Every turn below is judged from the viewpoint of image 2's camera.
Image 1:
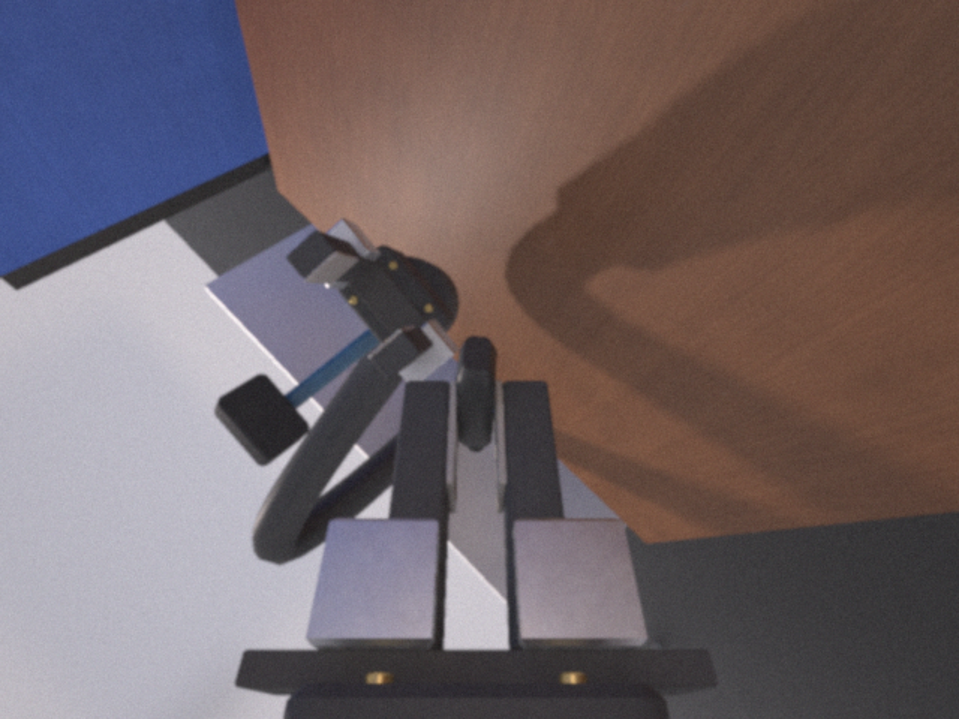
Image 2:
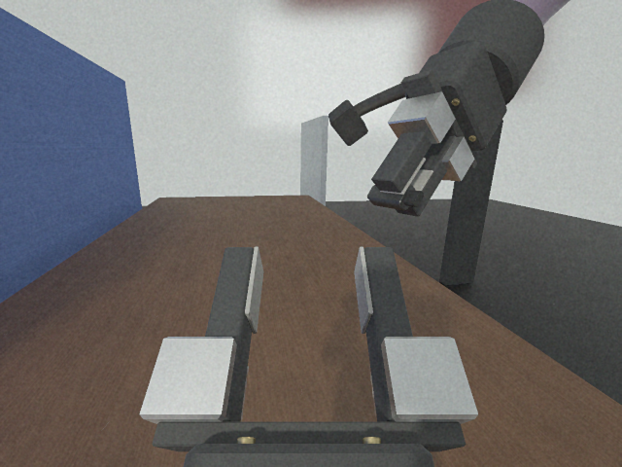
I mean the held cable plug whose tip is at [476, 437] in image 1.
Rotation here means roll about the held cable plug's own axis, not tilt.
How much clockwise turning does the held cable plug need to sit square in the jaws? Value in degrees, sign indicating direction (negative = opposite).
5
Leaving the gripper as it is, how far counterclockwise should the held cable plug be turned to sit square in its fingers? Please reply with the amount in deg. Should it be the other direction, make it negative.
-5
